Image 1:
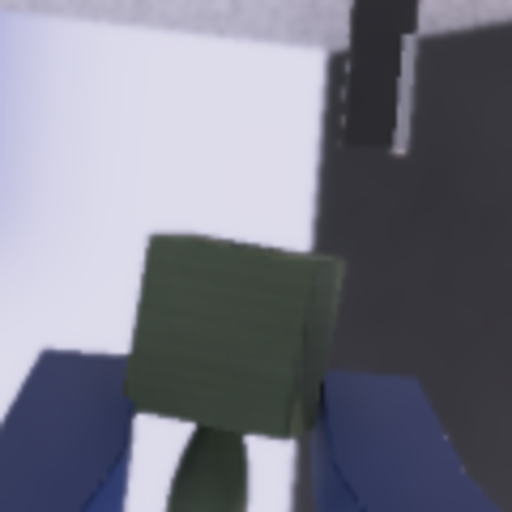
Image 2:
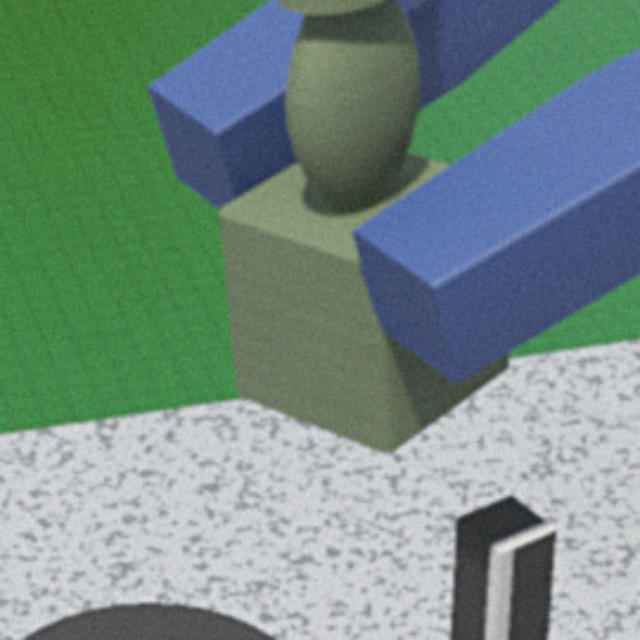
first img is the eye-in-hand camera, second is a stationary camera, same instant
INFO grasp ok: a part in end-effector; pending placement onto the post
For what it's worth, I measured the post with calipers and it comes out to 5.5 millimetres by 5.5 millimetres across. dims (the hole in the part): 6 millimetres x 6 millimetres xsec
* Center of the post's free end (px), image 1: [373, 148]
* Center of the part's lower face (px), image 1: [249, 246]
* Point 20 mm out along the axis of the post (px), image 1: [355, 373]
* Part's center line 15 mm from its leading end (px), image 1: [223, 407]
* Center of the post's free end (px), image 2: [506, 523]
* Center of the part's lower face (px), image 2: [373, 381]
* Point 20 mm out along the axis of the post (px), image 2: [520, 300]
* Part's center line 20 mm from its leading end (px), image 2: [357, 148]
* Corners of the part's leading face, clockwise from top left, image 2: [230, 396], [359, 311], [516, 367], [389, 459]
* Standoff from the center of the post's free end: 9.5 mm
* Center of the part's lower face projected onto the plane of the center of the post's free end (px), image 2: [370, 483]
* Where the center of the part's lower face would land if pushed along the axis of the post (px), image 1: [258, 142]

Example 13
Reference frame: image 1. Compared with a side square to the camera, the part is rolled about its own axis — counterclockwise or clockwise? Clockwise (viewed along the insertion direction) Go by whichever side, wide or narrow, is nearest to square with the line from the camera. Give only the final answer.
Counterclockwise

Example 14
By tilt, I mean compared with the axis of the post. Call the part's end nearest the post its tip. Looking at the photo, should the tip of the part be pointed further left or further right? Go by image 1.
It should be pointed further left.

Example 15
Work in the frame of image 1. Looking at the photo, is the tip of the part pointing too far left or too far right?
It's pointing too far right.

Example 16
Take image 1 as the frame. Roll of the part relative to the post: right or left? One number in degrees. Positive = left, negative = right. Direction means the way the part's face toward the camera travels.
+14

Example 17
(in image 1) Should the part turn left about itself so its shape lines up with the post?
No

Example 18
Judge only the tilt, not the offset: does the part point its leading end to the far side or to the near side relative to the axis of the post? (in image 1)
Near side

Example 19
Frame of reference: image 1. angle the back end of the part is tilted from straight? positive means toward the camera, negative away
-3°

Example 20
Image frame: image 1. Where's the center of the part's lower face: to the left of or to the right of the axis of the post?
Left

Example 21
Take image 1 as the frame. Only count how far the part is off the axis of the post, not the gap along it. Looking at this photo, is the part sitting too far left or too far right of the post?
It's sitting too far left.

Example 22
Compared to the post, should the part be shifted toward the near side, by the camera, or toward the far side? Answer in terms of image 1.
Toward the near side, 4.9 mm.

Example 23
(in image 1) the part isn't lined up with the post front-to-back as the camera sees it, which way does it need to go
forward, toward the camera

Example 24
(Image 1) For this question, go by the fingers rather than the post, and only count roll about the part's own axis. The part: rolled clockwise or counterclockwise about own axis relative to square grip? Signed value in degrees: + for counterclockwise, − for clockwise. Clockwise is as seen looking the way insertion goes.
+14

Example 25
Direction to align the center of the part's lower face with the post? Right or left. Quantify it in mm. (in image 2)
Right, 10.7 mm
